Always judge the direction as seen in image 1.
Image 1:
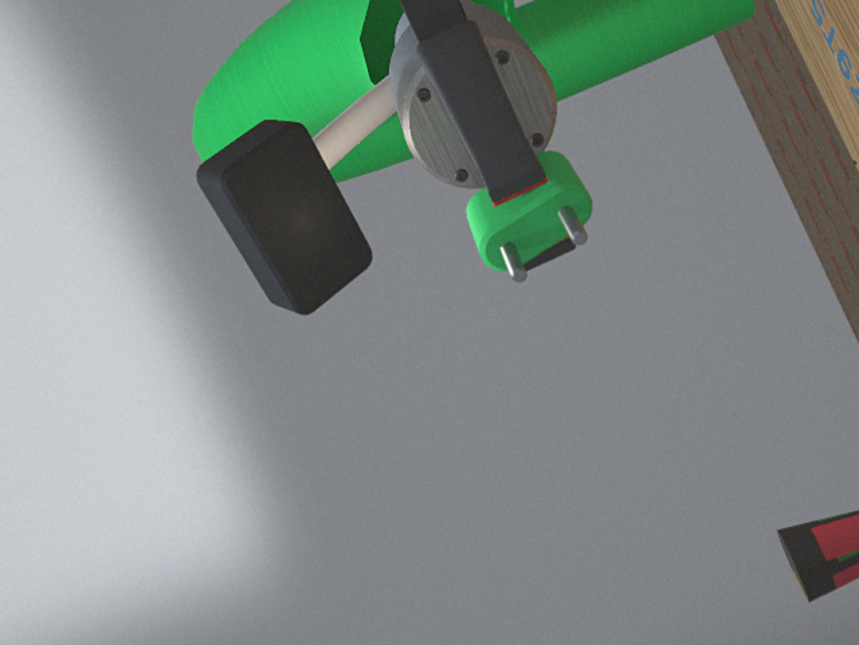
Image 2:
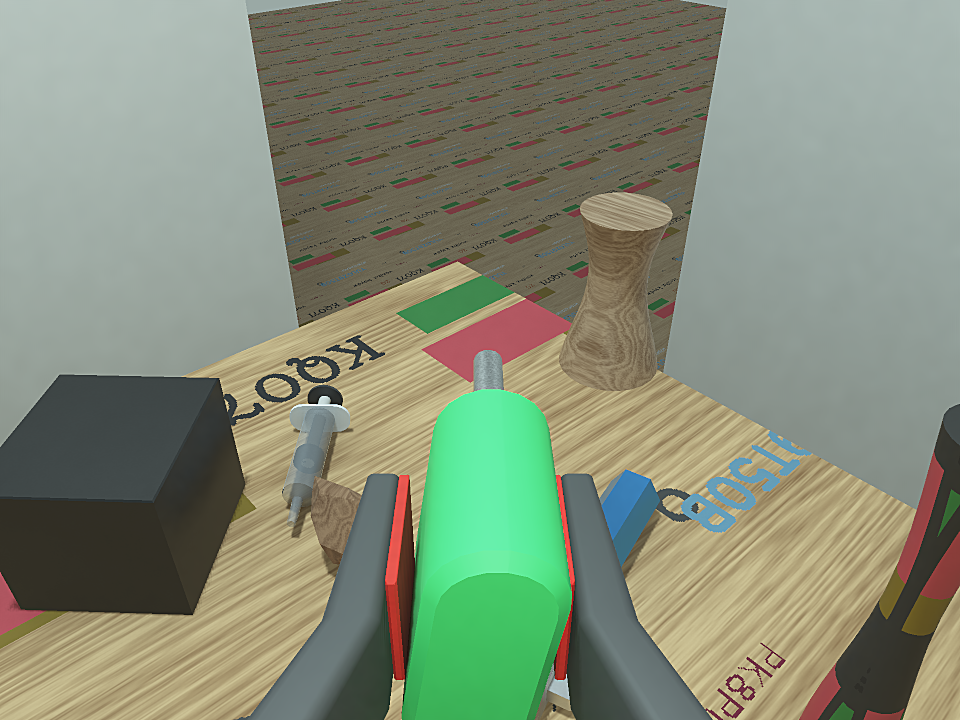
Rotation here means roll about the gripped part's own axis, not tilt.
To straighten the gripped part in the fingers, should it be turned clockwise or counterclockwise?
clockwise

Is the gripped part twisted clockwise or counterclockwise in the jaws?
counterclockwise

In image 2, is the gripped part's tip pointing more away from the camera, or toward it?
away
